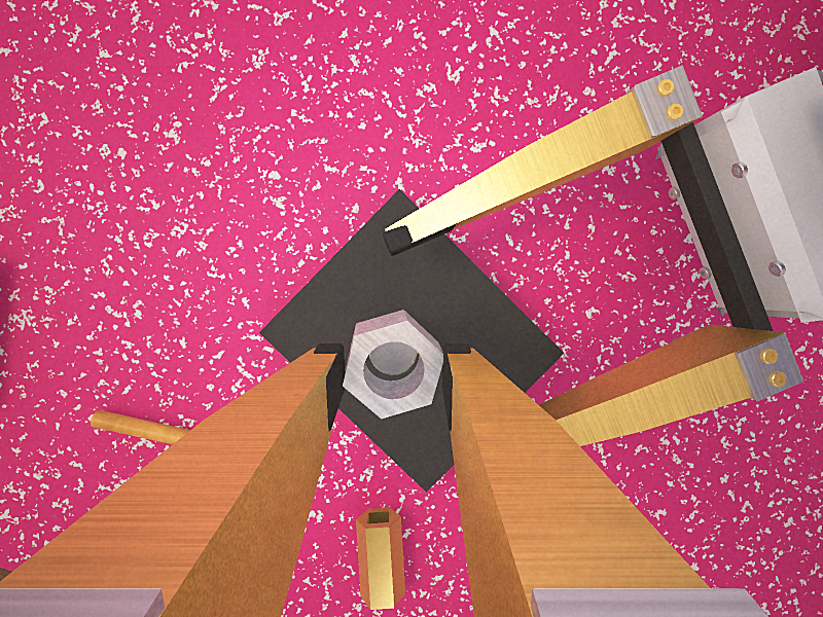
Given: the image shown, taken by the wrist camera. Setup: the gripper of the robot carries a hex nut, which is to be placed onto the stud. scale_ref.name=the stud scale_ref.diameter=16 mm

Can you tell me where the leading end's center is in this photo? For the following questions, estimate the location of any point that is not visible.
(391, 355)

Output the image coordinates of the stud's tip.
(392, 351)

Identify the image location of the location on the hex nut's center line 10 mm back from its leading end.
(393, 366)

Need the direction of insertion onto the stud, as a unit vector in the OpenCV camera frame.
[-0.03, -0.05, 1.00]

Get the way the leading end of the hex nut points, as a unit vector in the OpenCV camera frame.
[-0.09, -0.22, 0.97]

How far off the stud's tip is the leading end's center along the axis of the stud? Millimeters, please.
Hard to tell from nearly end-on: probably 0 to 16 mm. A look from the side would help.

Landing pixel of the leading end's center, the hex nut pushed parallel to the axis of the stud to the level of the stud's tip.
(392, 352)

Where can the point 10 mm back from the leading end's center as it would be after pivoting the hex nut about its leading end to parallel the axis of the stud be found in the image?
(391, 360)

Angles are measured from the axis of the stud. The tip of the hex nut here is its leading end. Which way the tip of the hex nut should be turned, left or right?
It should be turned to the right.

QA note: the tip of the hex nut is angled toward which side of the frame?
Left

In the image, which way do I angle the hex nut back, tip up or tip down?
Tip down
